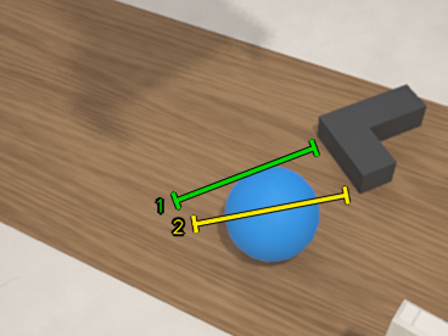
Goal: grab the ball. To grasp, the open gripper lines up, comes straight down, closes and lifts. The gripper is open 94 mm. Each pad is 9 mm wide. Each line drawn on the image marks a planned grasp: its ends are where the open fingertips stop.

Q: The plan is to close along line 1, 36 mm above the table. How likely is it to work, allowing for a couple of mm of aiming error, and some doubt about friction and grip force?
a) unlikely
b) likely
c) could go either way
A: a
